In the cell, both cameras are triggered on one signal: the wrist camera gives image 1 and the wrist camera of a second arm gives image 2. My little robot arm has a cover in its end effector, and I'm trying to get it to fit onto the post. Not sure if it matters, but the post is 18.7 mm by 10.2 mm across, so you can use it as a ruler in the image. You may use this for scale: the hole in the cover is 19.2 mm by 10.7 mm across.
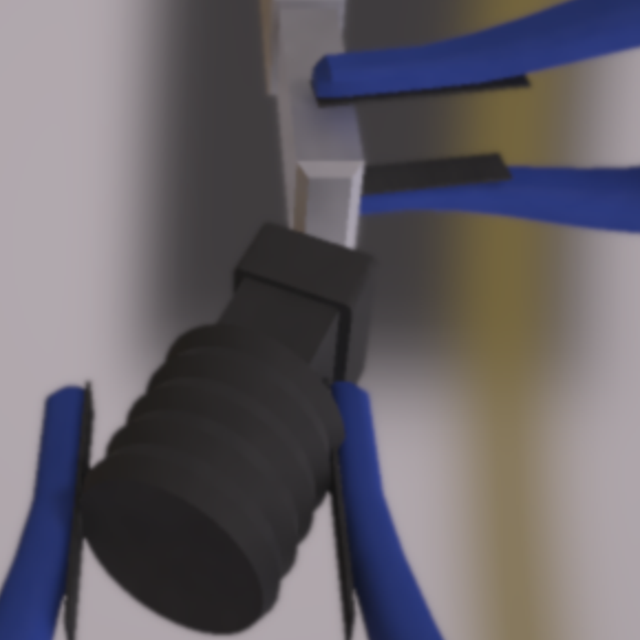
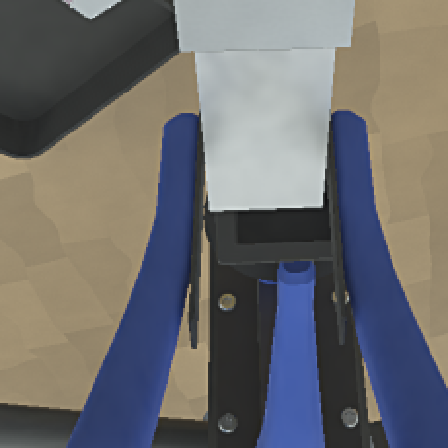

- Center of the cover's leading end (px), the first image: (316,298)
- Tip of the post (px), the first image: (327,215)
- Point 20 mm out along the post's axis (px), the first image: (339,307)
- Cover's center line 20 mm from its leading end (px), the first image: (260,397)
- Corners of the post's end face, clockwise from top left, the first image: (308,178), (352,177), (344,250), (303,251)
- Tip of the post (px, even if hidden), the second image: (265,187)
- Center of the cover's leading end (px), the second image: (286,212)
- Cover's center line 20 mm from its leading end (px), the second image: (288,213)
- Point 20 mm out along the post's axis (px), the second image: (266,240)
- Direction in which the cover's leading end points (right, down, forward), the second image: [-0.01, -0.24, -0.97]
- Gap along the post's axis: 14.4 mm
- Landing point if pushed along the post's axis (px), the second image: (287,172)
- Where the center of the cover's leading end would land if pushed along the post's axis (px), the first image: (308,233)

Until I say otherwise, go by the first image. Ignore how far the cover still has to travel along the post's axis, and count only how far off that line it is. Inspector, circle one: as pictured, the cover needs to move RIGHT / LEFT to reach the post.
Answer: Right

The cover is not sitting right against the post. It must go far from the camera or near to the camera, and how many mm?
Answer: Near to the camera, by 3.4 mm.

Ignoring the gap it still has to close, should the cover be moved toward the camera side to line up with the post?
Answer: Yes

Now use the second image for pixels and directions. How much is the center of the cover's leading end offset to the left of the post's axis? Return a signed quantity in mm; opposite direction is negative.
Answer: -3.7

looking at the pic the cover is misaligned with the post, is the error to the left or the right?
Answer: to the right
